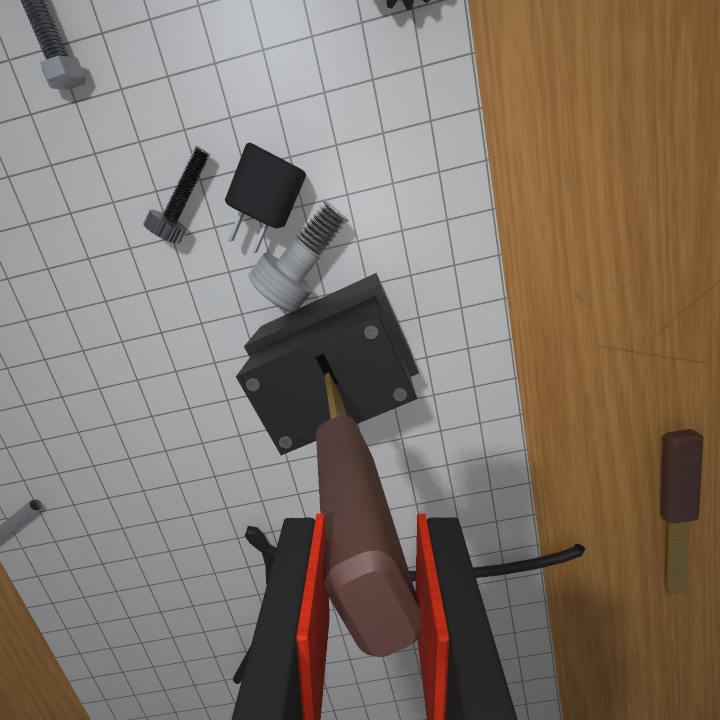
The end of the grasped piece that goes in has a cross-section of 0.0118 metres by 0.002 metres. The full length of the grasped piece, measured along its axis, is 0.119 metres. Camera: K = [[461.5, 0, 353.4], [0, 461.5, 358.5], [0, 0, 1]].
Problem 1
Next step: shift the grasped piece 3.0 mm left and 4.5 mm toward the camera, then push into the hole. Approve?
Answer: No. Swing the grasped piece's rear end 6 degrees left and 5 degrees away from the camera, pivoting on its tip. Then make that move, and push it straight in.

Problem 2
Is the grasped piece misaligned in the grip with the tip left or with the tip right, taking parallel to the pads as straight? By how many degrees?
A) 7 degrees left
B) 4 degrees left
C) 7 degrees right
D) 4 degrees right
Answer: A

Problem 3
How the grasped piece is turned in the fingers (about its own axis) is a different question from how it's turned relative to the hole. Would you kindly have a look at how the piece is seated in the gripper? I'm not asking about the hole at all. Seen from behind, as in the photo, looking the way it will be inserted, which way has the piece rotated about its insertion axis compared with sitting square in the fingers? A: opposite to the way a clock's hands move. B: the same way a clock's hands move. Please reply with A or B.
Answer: A
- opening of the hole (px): (326, 370)
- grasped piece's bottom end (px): (332, 382)
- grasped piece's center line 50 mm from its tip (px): (342, 432)
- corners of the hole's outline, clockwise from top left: (315, 357), (323, 353), (338, 382), (330, 386)
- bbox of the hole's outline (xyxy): [315, 353, 338, 386]
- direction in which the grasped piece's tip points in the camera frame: [-0.10, -0.25, 0.96]
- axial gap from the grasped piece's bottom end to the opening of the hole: 0.3 mm
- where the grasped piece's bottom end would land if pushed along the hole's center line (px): (332, 381)
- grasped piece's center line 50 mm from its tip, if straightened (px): (323, 442)
